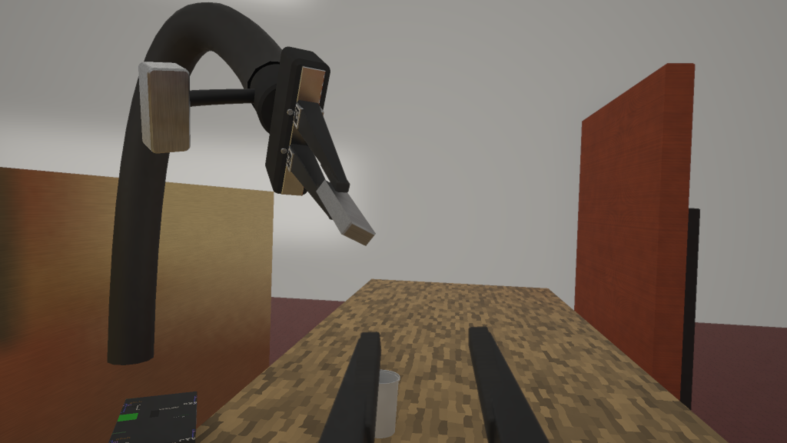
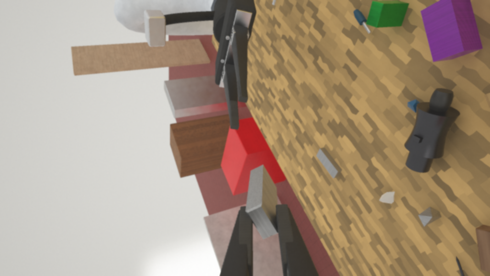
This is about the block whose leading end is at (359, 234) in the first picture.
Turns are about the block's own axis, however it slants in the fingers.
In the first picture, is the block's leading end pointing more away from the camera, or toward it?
toward
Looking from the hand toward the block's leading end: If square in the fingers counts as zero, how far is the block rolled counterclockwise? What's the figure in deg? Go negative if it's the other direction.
25
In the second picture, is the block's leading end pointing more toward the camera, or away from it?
away
